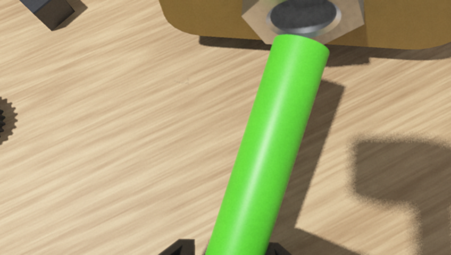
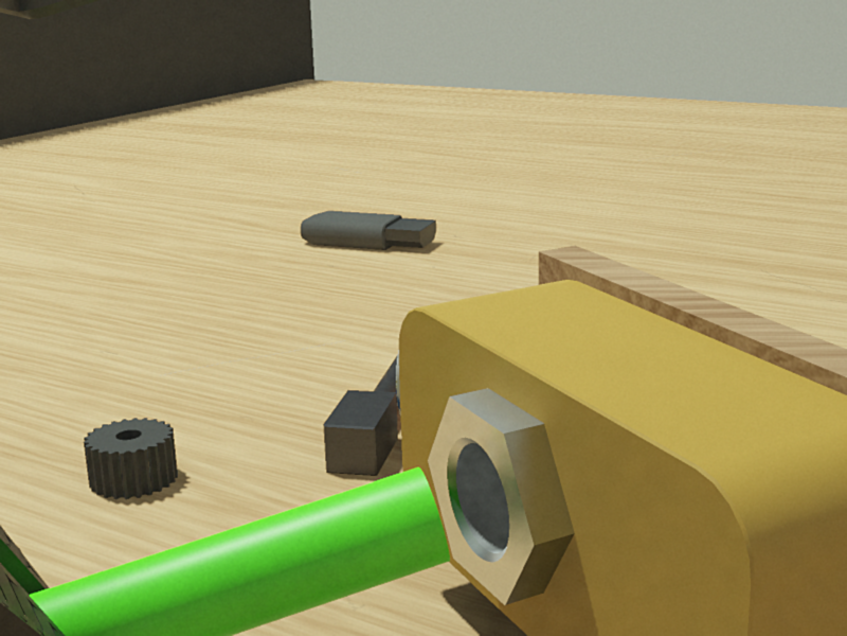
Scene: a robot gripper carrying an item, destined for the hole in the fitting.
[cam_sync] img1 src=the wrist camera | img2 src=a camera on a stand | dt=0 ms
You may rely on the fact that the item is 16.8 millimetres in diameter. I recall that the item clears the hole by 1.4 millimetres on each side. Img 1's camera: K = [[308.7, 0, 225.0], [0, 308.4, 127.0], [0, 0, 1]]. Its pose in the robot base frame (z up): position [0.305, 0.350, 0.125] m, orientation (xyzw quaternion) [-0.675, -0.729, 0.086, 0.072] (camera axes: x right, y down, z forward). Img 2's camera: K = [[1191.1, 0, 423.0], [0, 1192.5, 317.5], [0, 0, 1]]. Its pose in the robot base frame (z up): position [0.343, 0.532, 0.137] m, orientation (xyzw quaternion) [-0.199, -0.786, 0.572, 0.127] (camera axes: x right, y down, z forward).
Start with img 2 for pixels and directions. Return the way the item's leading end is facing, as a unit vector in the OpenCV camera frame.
[0.95, -0.29, 0.14]

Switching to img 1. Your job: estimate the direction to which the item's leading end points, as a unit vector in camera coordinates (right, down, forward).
[0.30, -0.95, 0.00]

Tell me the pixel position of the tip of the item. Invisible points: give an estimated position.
(301, 46)

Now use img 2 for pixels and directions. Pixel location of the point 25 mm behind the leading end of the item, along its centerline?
(293, 561)

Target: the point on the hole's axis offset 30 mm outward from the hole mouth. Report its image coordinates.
(317, 542)

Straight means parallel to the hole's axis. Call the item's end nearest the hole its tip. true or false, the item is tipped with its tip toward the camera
true

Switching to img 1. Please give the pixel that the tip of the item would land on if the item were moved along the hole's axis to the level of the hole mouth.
(301, 21)

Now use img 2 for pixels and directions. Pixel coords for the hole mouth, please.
(476, 499)

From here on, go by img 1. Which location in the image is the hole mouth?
(302, 20)

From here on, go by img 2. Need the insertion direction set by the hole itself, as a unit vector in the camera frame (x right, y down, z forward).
[0.89, -0.17, 0.43]

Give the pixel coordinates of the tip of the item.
(433, 514)

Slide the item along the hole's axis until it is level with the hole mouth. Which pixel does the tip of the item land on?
(476, 502)

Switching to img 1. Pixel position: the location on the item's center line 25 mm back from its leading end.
(275, 126)

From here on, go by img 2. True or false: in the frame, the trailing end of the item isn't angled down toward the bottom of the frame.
False

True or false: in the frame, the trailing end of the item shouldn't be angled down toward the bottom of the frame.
True

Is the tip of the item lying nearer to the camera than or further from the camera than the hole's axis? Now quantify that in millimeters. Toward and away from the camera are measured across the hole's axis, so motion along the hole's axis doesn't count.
0 mm

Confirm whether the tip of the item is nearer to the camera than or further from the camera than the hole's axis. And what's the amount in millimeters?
0 mm

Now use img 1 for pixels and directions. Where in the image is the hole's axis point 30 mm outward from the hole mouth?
(300, 115)
